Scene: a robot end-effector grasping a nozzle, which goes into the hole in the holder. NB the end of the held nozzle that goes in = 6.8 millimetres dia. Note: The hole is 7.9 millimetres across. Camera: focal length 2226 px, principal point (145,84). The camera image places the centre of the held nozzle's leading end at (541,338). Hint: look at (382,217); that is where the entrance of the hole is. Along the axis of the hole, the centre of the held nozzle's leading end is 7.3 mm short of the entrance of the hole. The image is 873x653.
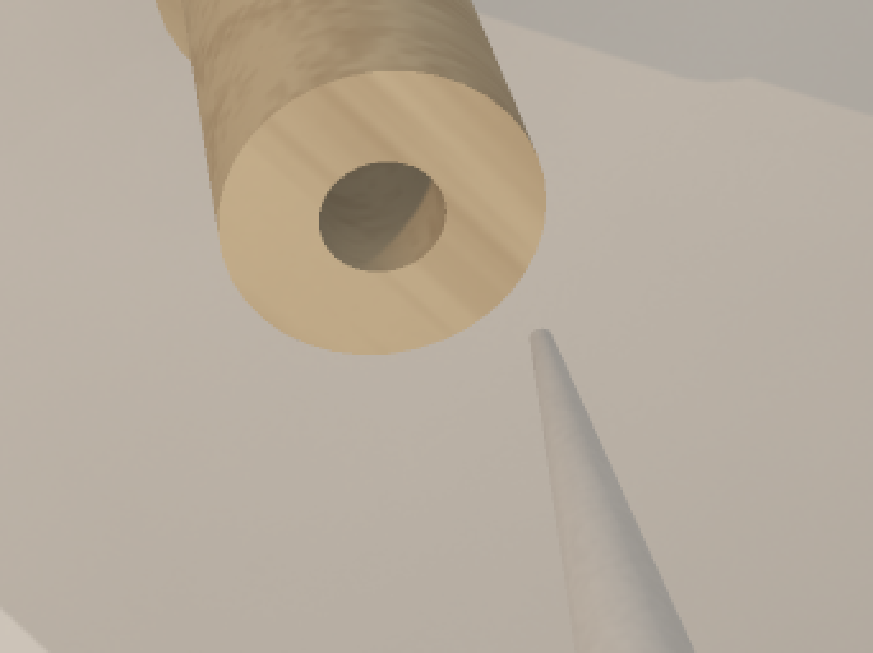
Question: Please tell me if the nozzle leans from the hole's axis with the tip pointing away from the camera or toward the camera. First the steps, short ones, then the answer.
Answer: If it were straight, the nozzle would be seen about 36° from end-on
It's seen about 34° from end-on
Its tail end leans 36 - 34 = 2° toward the camera, so its tip points away from the camera
Answer: Away

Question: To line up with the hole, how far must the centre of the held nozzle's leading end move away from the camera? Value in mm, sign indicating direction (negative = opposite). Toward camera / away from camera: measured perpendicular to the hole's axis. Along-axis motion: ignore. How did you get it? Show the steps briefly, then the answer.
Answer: Tip at (541,338), hole at (382,217)
Gap along the axis ≈ 7.3 mm
Pushed straight in, it lands at (516,272)
Its miss has a component of 93.2 px away from the camera
Scale that way ≈ 13.51 px/mm
Offset = 93.2 / 13.51 = 6.9 mm
Answer: -6.9

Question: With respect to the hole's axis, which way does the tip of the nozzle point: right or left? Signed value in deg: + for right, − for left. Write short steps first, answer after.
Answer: Tip at (541,338)
20 mm back along its center line: (602,548)
If it were straight, that would be at (621,553)
The difference has a component of 16.6 px left
At about 19.45 px/mm, that's 16.6 / 19.45 = 0.9 mm
Its tail end leans asin(0.9 / 20) = 3° that way, so its tip points right
Answer: 3
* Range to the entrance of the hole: 13.8 cm
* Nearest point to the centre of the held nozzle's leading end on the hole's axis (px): (400,281)
